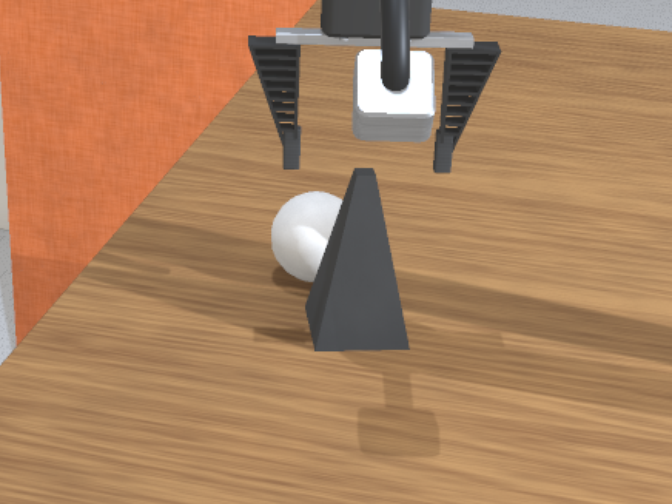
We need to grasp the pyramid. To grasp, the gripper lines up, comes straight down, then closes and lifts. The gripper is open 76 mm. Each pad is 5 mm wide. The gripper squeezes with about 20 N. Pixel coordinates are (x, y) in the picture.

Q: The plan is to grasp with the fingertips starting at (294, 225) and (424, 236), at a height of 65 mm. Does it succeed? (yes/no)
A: yes
